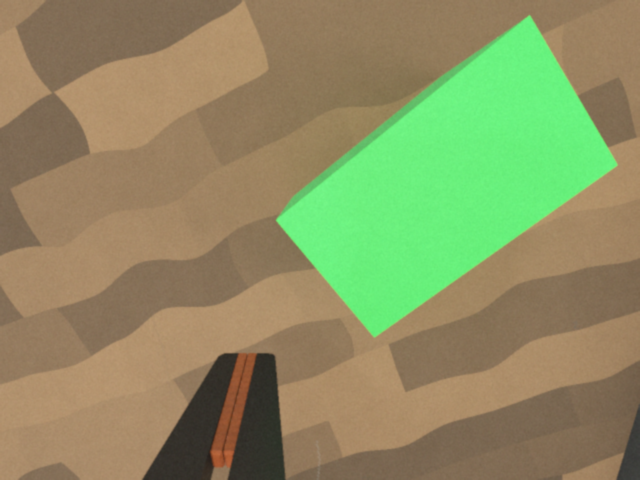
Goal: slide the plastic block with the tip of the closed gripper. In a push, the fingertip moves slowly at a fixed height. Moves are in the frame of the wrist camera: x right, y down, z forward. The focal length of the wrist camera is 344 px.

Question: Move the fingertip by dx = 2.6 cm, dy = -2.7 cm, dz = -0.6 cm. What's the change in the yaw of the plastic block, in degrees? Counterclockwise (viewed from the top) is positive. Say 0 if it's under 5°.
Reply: 0

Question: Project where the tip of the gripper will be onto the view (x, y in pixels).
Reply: [351, 254]

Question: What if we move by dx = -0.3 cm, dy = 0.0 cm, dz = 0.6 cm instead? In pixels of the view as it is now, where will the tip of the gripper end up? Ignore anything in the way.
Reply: [243, 350]

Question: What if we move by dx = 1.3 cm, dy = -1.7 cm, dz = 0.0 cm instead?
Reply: [297, 293]
